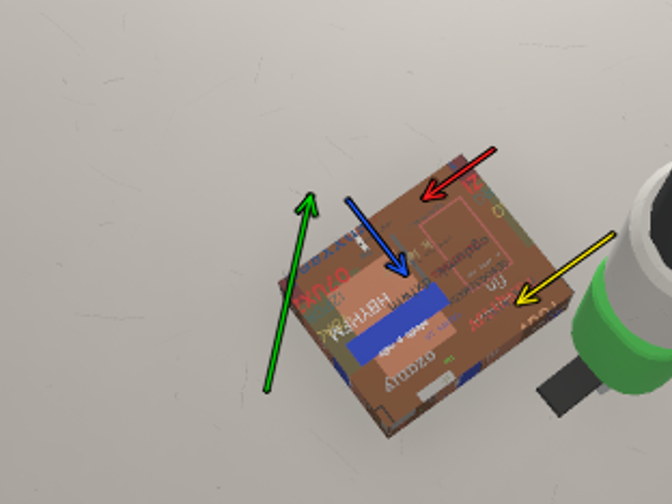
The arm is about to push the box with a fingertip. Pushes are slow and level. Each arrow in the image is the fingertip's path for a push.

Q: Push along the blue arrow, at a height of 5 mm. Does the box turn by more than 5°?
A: No.
